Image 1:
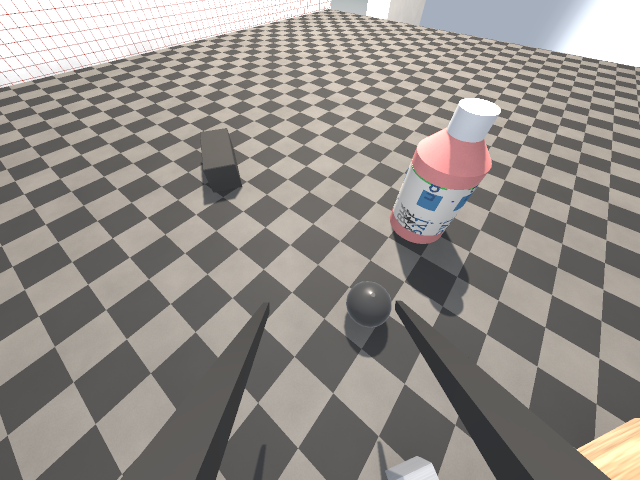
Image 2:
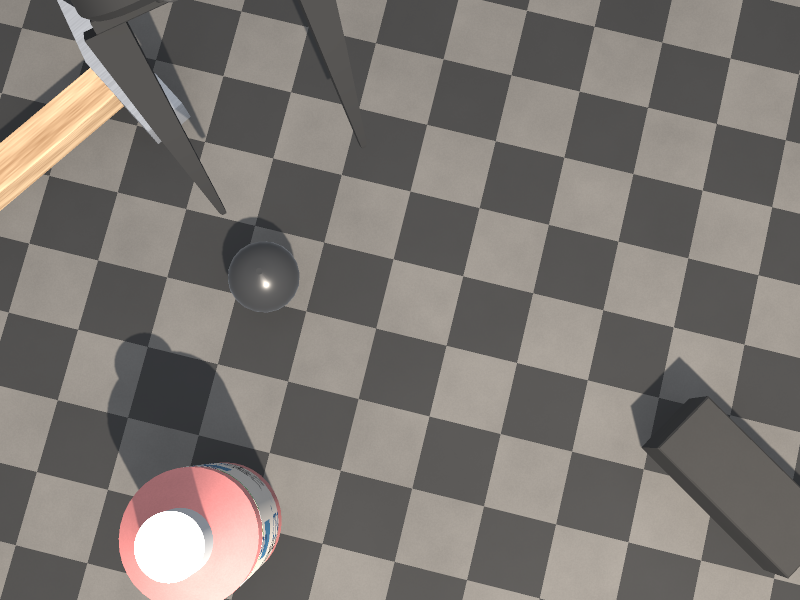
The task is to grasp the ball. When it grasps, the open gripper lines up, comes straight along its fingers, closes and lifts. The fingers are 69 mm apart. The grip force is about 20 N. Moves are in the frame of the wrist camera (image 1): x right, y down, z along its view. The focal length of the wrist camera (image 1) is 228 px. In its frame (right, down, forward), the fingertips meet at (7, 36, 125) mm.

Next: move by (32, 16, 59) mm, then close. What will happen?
It's held firmly, and lifts cleanly.
